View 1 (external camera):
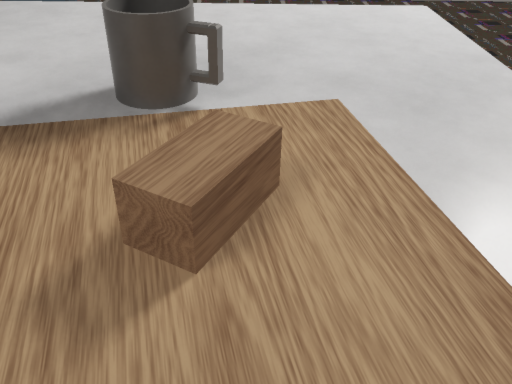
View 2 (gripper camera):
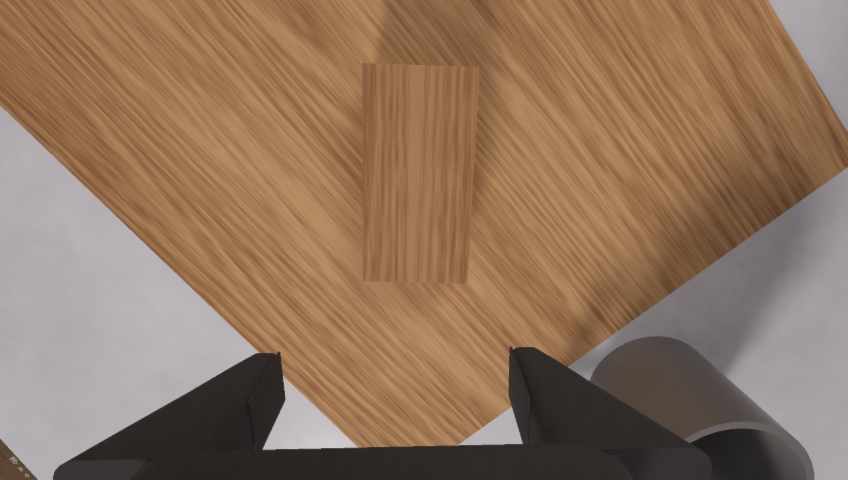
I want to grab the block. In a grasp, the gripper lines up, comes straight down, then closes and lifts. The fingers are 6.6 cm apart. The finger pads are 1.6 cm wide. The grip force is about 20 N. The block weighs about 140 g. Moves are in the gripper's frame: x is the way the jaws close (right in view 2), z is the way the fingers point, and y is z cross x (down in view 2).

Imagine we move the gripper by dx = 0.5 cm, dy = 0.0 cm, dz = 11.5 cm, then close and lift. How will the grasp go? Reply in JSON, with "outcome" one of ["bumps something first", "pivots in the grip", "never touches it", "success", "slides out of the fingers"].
{"outcome": "success"}

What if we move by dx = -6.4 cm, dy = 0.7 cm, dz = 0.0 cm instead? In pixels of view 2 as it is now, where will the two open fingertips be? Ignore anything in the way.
(71, 401) and (293, 396)

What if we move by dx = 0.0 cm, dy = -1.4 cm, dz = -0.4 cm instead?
(273, 338) and (512, 333)
